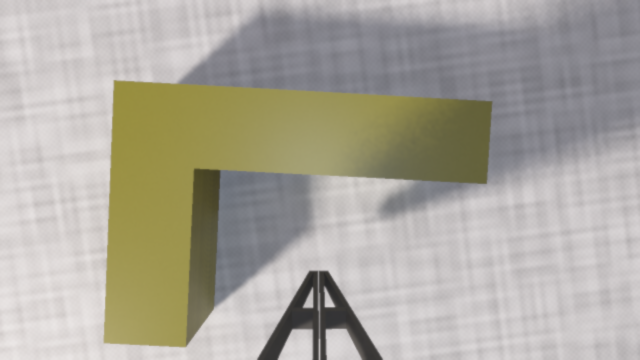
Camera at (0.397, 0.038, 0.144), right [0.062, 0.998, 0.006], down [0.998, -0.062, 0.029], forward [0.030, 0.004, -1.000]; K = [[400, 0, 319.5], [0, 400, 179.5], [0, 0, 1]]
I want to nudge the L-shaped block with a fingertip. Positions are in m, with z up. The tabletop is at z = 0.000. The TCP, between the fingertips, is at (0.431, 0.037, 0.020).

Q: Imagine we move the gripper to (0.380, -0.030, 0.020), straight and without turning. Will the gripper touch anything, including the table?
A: Yes.

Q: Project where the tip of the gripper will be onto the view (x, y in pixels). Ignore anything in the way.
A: (92, 128)

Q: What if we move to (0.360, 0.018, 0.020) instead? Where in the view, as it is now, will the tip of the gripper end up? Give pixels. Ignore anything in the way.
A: (243, 54)

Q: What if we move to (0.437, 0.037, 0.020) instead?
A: (319, 296)
